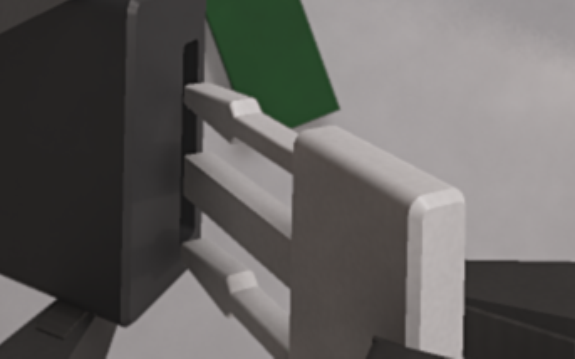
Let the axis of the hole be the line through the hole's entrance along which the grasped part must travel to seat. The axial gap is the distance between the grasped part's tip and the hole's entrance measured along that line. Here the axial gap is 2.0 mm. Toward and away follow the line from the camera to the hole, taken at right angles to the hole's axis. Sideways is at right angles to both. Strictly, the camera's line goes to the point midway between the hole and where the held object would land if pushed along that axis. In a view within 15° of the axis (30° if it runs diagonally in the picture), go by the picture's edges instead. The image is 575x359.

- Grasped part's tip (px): (195, 171)
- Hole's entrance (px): (189, 140)
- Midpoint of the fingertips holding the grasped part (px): (385, 332)
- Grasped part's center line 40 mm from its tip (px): (367, 310)
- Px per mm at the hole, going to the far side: 2.4
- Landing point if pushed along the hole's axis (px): (185, 169)
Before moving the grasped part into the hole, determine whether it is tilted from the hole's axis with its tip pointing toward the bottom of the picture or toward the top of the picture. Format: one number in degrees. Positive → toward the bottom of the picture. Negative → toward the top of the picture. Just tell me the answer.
-13.9
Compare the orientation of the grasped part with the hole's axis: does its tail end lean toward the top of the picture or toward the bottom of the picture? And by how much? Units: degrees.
Down, 13.9°
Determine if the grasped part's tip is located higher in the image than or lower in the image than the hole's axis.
Lower
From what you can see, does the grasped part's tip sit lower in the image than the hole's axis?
Yes
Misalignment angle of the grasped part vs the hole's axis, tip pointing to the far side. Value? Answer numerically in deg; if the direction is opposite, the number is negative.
+30.6
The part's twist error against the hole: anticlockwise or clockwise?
The twist error is anticlockwise.
